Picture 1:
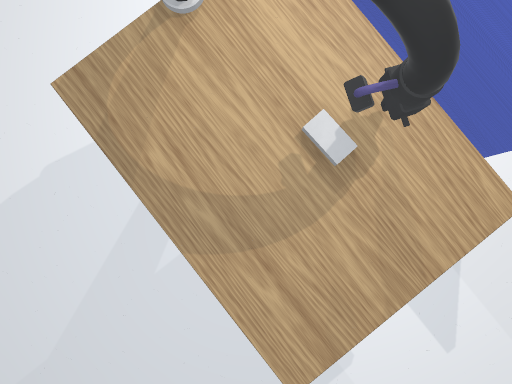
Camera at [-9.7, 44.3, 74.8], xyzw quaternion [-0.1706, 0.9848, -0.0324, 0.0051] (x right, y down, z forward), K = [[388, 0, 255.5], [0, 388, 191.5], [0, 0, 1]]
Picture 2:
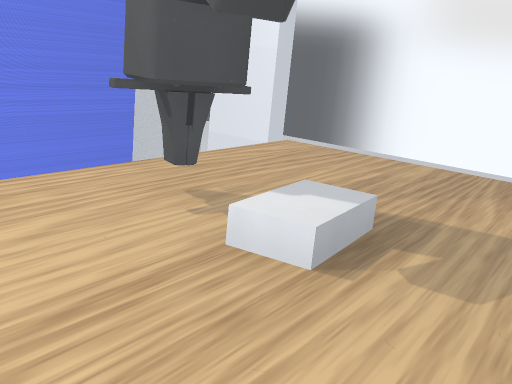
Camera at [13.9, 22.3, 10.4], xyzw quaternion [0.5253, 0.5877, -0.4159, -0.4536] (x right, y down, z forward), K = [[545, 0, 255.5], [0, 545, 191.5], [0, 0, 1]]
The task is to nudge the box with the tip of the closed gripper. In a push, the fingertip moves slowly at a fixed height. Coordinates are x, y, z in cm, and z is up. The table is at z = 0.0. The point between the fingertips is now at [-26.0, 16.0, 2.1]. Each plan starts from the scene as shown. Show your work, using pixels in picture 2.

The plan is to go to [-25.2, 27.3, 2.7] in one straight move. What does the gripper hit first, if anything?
Path of the gripper's tip: [180, 162] to [333, 171]
Height above the table: 2.1 cm to 2.7 cm
Nothing is in the way.
Answer: Nothing

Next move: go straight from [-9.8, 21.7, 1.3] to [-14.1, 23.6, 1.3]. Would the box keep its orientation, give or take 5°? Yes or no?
Center of mass: [307, 217]
Path: [242, 256] to [282, 231]
The line of the push goes through the center of mass.
That leaves almost no lever to turn it.
Answer: Yes

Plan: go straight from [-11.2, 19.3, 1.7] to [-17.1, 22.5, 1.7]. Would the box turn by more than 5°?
Center of mass: [307, 217]
Path: [195, 233] to [263, 207]
Looking along the push, its line passes 2.0 cm left of the center of mass.
Pushing on the left turns it clockwise.
Answer: Yes

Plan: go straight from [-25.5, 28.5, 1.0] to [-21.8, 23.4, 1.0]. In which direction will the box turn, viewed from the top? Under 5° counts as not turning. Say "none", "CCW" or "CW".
Center of mass: [307, 217]
Path: [345, 194] to [277, 200]
Looking along the push, its line passes 4.3 cm right of the center of mass.
Pushing on the right turns it counterclockwise.
Answer: CCW

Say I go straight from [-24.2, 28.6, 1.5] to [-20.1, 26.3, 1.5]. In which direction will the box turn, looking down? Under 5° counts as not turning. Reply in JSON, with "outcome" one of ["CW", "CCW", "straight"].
Center of mass: [307, 217]
Path: [350, 193] to [323, 205]
Looking along the push, its line passes 0.1 cm right of the center of mass.
That leaves almost no lever to turn it.
Answer: {"outcome": "straight"}
